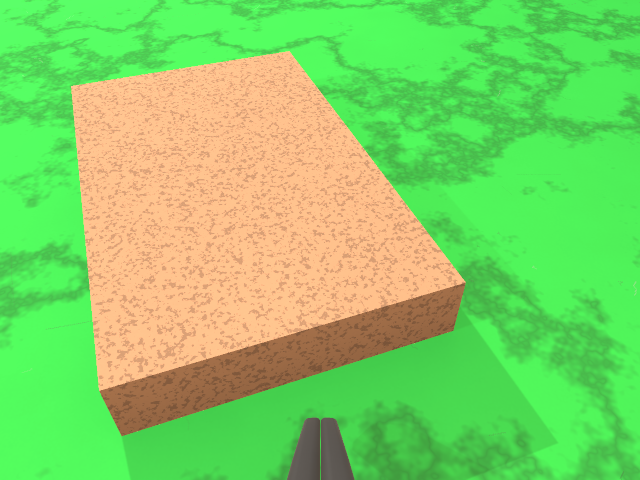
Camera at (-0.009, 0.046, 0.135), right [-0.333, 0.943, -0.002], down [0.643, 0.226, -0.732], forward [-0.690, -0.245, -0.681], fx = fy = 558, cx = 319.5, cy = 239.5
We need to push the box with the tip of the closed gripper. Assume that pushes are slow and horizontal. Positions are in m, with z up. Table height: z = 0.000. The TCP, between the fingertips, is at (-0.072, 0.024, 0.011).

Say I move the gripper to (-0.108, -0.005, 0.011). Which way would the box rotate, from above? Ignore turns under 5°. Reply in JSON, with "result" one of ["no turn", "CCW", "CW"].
{"result": "no turn"}

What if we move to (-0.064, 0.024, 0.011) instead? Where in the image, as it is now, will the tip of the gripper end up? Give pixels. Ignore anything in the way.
(309, 458)

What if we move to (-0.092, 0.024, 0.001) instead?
(345, 381)
